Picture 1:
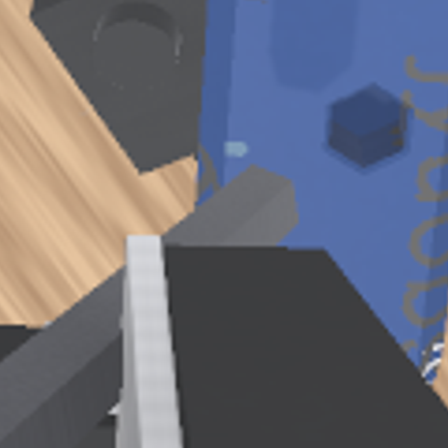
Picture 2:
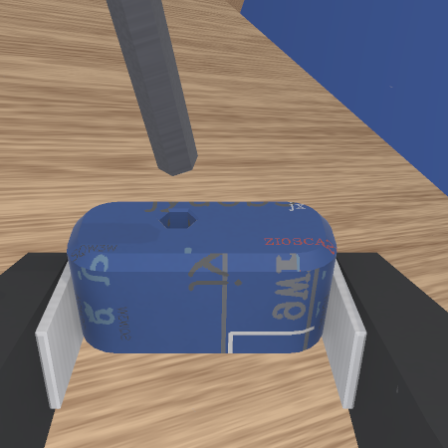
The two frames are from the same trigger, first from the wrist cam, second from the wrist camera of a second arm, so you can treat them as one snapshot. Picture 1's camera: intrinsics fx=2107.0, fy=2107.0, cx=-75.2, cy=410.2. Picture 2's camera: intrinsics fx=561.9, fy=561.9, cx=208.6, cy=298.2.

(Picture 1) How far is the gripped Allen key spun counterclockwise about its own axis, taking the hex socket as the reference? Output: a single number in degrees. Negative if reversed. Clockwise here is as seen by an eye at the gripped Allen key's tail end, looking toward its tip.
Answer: 14.1
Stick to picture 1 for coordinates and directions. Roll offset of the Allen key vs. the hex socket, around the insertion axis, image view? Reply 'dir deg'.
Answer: ccw 14.1
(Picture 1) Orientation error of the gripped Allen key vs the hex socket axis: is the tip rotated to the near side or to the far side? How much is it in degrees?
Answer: far side, 11.9°
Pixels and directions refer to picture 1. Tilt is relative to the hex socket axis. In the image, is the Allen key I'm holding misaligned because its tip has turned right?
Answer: Yes
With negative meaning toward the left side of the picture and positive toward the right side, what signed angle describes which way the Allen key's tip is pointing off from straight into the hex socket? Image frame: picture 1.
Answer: +11.2°
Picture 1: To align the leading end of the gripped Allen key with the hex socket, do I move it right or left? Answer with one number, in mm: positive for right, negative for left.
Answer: 6
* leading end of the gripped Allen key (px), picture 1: [260, 205]
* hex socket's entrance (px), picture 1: [368, 129]
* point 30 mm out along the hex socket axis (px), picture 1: [398, 349]
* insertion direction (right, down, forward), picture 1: [0.14, -0.46, 0.88]
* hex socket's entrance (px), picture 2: [177, 218]
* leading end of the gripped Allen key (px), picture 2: [178, 164]
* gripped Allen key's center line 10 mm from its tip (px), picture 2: [157, 85]
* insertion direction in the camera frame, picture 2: [0.00, 0.77, 0.64]
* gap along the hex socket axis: 11 mm
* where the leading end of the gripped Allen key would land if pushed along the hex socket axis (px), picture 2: [181, 244]
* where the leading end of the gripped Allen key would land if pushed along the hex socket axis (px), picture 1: [259, 136]
